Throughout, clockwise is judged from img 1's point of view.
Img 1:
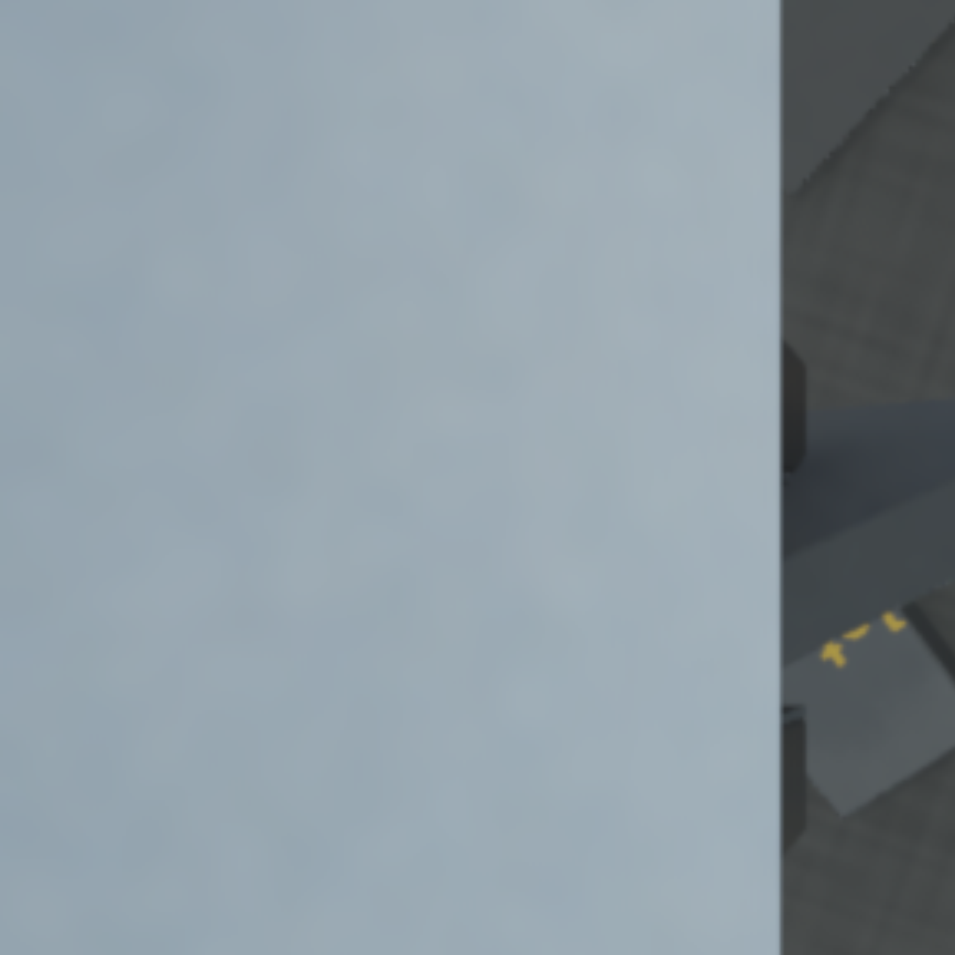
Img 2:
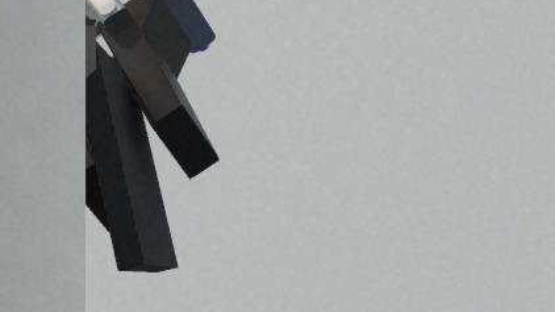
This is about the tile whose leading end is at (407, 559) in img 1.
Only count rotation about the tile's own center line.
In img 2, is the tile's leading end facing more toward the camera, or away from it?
toward

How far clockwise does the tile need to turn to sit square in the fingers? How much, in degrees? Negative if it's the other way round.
20

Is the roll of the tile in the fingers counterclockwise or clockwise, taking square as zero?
counterclockwise
